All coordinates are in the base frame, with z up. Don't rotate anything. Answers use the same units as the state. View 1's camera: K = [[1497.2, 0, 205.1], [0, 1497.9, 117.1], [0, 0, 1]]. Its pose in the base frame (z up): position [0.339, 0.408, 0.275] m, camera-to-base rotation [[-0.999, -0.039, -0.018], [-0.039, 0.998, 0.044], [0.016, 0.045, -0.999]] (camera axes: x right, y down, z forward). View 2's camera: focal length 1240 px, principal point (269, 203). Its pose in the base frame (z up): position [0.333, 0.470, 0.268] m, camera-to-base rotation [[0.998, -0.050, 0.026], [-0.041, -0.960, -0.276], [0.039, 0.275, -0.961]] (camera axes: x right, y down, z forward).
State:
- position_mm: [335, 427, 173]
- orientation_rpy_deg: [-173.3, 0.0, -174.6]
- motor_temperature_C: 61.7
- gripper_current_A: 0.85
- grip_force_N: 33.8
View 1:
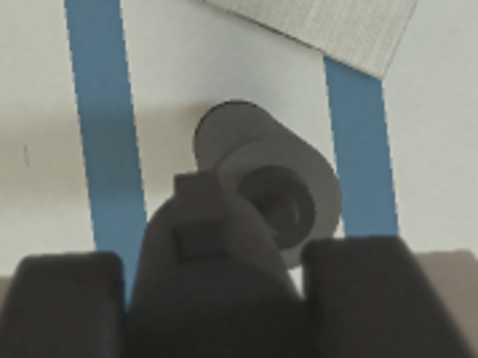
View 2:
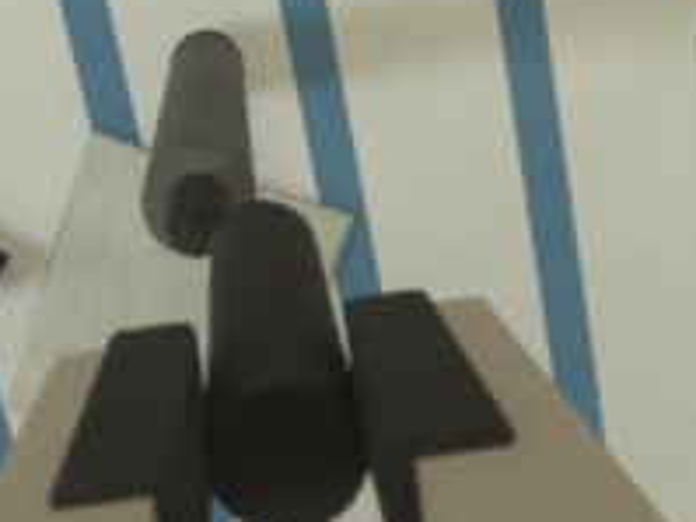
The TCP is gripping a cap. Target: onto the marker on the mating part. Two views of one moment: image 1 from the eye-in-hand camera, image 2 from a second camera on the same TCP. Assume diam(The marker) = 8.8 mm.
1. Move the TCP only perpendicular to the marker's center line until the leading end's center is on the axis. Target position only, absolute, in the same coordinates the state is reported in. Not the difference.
[327, 425, 173]
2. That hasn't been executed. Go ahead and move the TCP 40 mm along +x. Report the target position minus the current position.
[40, 0, 0]
